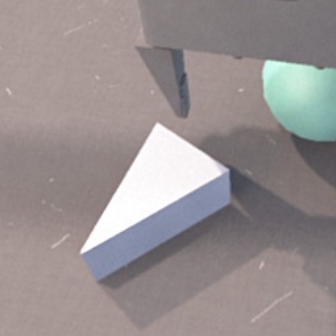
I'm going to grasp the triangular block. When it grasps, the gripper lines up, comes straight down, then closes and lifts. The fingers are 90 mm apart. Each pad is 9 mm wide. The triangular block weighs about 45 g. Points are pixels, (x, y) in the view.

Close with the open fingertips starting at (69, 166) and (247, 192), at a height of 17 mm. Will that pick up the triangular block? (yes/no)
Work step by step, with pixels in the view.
Way in: clear.
The fingers overlap it by 14 mm from their tips.
Width at the pads: 44 mm
Once gripped, the pads press on it head-on.
Weight: about 45 g
Center of mass: (162, 195), 13 mm horizontally from the middle of where it's gripped
The pads can hold that.
Answer: yes
